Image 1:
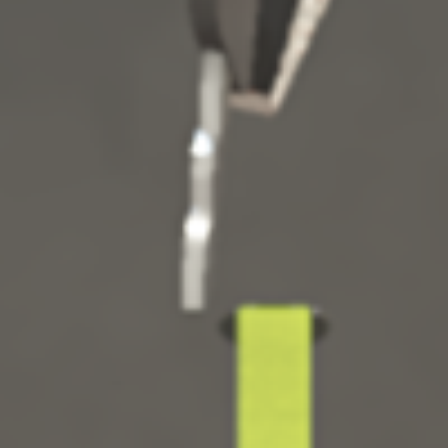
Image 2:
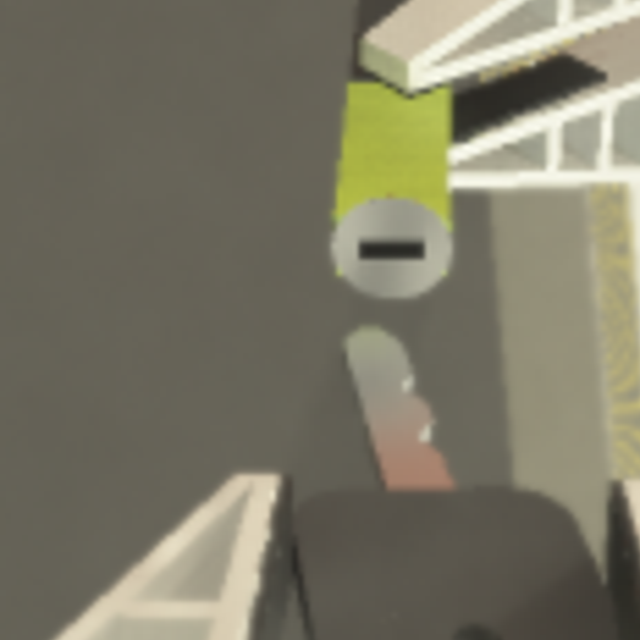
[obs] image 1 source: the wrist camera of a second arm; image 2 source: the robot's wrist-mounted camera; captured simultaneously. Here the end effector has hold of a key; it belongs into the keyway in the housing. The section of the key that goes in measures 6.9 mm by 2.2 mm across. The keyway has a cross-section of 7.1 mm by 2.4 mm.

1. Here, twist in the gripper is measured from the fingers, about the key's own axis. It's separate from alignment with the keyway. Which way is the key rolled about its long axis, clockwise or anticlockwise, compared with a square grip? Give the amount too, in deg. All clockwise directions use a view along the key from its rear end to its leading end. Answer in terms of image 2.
7° clockwise

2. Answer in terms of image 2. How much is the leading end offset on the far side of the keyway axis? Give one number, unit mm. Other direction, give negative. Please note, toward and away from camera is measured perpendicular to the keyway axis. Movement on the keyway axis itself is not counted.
9

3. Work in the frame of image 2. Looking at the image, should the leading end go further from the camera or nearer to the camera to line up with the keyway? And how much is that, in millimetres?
9 mm nearer

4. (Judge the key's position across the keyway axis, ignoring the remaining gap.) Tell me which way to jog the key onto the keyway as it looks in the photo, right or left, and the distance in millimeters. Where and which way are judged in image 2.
Right, 2 millimeters

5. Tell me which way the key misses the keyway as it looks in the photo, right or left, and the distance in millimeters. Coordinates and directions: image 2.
Left, 2 millimeters

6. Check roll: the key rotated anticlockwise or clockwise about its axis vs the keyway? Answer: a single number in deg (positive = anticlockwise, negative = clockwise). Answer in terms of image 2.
-7

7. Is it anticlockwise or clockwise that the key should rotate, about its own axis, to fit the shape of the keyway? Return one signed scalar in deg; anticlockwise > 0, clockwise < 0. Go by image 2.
7

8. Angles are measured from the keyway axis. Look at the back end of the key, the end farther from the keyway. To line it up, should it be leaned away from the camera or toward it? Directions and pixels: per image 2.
Away

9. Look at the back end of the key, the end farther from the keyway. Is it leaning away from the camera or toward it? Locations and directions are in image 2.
Toward it
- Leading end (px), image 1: (194, 311)
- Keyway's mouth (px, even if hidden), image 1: (273, 328)
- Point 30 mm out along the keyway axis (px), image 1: (273, 104)
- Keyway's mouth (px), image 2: (392, 248)
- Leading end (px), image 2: (368, 336)
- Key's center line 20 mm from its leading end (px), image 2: (402, 438)
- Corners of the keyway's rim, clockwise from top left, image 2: (358, 238), (425, 239), (425, 258), (359, 257)
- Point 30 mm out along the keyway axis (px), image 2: (383, 426)
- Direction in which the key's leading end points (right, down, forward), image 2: [-0.20, -0.56, 0.81]
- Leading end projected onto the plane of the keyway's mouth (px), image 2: (370, 319)
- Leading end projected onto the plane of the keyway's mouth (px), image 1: (194, 336)

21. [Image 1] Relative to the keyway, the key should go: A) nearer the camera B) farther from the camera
A

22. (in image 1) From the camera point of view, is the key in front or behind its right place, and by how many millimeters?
Behind, 3 mm
